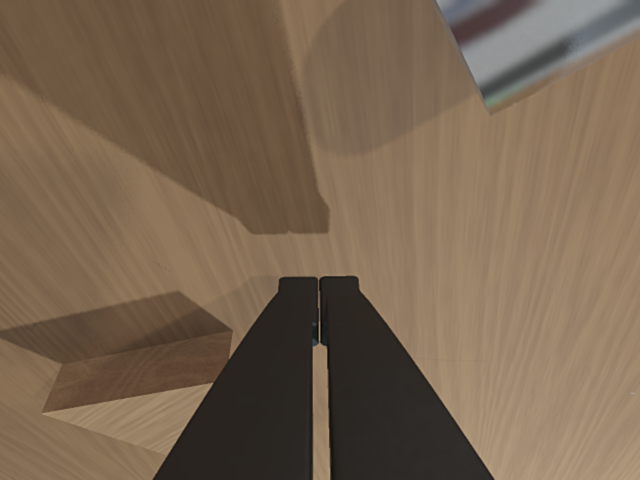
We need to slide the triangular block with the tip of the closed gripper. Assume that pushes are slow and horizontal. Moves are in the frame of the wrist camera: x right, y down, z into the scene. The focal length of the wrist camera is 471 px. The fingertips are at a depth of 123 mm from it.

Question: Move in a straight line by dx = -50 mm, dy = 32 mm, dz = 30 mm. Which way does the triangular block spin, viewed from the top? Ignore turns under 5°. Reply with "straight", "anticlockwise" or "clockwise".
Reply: clockwise
